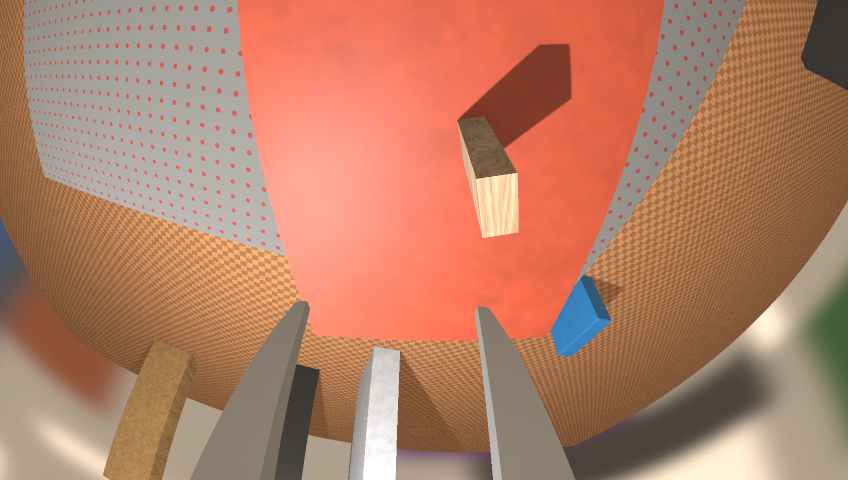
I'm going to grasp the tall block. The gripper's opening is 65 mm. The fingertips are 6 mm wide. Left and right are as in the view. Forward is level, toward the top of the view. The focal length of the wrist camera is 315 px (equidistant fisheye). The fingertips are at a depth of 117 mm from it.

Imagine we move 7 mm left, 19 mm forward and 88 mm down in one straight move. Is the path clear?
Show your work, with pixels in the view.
Path of the gripper's tip: [390, 309] to [388, 160]
Height above the table: 229 mm to 141 mm
Nothing is in the way.
Answer: Yes.

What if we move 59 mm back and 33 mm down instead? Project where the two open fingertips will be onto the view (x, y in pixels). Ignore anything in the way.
[347, 323] and [457, 326]

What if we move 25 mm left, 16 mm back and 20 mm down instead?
[279, 291] and [411, 297]
